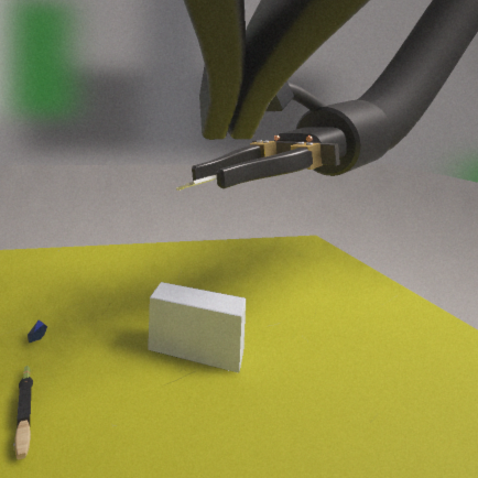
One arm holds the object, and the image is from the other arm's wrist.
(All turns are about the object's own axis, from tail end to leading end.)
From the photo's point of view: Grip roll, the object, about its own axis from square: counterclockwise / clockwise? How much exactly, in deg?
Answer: 20° counterclockwise
